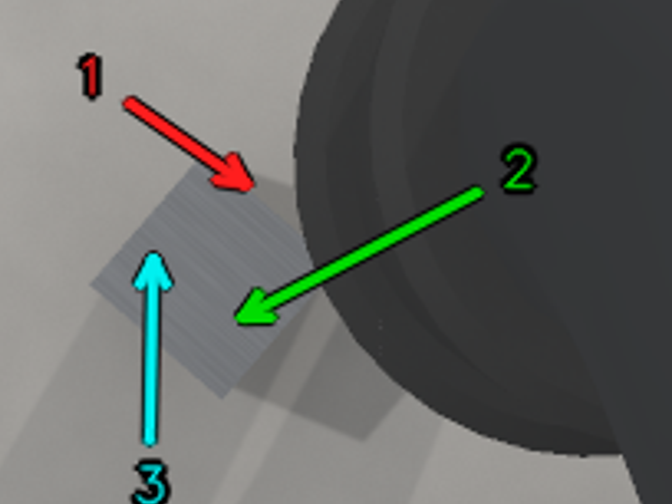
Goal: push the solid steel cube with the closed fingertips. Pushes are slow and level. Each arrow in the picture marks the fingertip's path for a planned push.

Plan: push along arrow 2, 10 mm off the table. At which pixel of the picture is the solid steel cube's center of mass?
(217, 274)

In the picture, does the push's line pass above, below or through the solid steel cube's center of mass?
Below it

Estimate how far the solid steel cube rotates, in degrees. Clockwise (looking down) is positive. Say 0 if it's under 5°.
36
